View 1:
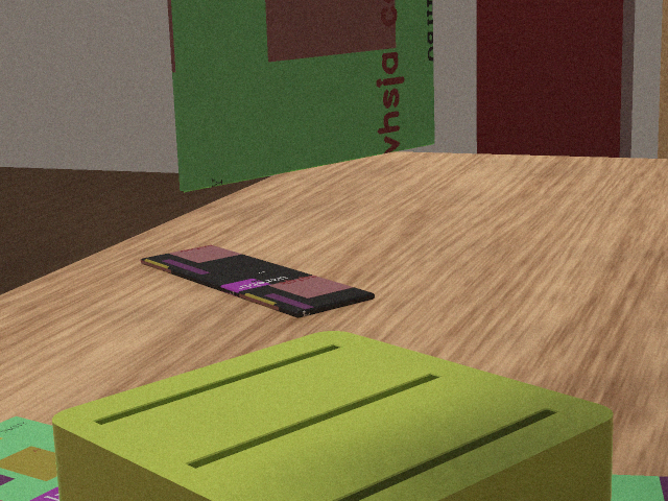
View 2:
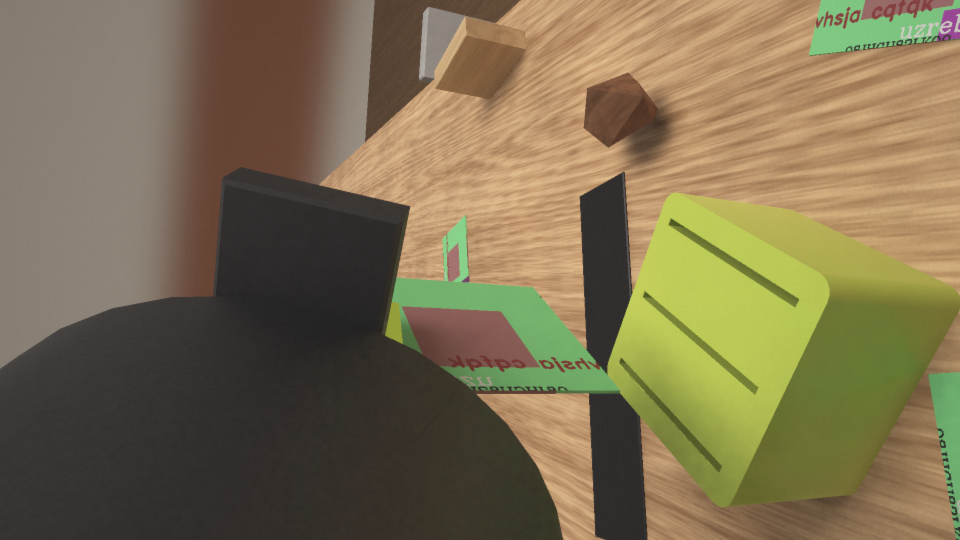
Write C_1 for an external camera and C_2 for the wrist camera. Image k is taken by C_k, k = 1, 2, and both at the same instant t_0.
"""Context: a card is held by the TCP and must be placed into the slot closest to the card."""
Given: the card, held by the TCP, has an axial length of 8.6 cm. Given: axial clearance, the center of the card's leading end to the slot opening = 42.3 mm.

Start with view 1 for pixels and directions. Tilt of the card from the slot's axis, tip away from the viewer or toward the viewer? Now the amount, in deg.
0°

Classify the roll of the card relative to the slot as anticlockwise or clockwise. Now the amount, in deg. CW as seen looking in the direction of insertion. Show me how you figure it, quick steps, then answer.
Across its tip, its midline runs from (189, 190) to (427, 145)
Matched to the slot, that would run from (189, 190) to (427, 145)
So it's rolled about 0°
Final answer: 0°
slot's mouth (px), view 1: (324, 416)
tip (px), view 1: (318, 166)
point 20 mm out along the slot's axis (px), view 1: (320, 301)
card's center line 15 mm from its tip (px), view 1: (315, 71)
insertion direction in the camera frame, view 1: [0.03, 0.97, 0.23]
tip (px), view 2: (571, 333)
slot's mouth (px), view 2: (692, 336)
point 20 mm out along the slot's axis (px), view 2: (637, 334)
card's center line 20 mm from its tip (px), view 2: (504, 330)
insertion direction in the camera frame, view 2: [0.92, 0.07, 0.39]
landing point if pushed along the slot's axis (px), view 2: (694, 337)
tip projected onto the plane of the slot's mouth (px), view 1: (327, 415)
